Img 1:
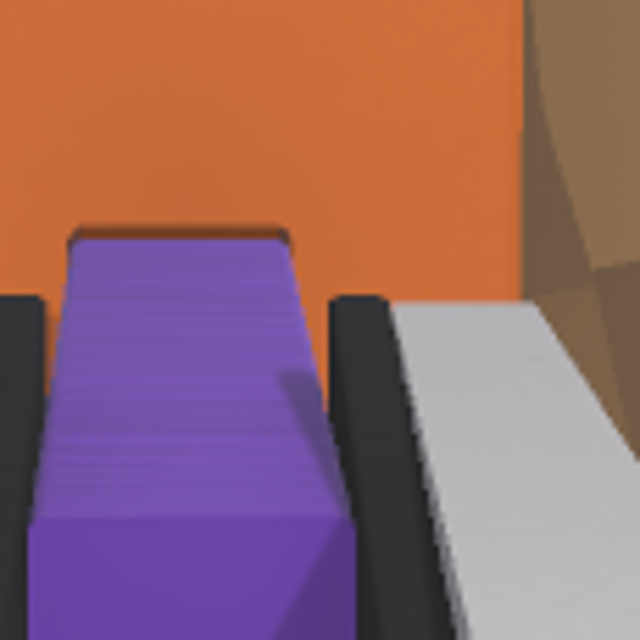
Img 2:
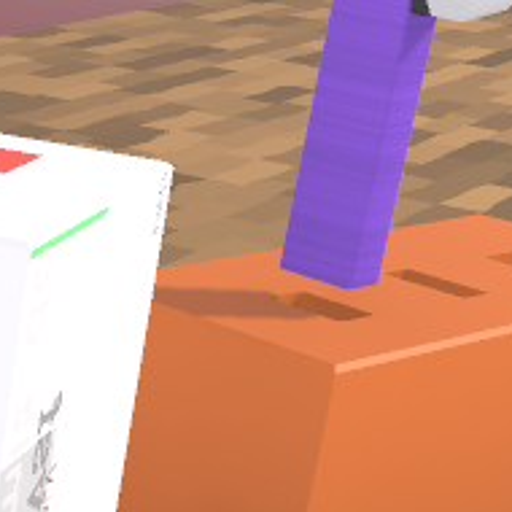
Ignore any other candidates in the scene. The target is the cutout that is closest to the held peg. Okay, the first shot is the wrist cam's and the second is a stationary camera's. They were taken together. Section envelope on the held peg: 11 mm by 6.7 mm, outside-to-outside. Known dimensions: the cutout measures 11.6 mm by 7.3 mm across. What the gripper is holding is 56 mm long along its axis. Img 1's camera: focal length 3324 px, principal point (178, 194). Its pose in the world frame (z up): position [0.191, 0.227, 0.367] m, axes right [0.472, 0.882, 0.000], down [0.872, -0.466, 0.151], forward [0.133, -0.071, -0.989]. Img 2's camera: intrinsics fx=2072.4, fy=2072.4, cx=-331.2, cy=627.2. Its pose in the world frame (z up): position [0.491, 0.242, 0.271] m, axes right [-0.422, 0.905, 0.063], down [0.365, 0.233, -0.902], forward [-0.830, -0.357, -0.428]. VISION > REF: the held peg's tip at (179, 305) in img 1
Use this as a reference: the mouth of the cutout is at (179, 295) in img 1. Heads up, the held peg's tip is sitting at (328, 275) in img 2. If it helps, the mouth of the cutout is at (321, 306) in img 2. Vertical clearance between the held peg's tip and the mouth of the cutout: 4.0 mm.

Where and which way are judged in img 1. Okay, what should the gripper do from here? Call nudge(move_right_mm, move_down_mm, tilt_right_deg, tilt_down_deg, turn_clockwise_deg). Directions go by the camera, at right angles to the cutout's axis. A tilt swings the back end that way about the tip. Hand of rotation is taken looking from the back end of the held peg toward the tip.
nudge(0.0, 0.2, 0, 0, 0)
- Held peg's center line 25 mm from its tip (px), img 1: (183, 413)
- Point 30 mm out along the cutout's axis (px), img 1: (180, 422)
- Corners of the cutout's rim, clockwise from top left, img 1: (67, 225), (292, 225), (292, 364), (67, 364)
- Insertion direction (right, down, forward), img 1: [0.00, -0.15, 0.99]
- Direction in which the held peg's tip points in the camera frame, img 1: [-0.01, -0.15, 0.99]
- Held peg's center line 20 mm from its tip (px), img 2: (361, 118)
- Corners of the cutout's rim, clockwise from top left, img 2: (267, 297), (302, 291), (375, 314), (340, 322)
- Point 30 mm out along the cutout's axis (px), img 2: (369, 69)
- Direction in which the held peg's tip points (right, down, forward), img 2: [-0.07, 0.90, 0.43]
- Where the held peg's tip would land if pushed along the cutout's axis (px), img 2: (321, 306)
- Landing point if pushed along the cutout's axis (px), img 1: (179, 291)
